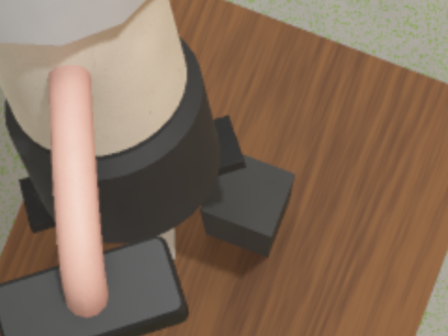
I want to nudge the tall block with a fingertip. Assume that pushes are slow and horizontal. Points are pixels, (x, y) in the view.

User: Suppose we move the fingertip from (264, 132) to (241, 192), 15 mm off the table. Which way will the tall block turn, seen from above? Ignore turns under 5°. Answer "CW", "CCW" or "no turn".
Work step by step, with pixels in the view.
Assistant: In the view, it goes mostly down.
The center of mass is at (247, 205). Projected to the push's height, it's at (247, 214).
The push's line passes left of the center of mass.
Pushing down, left of the center of mass, turns it counterclockwise.
Answer: CCW
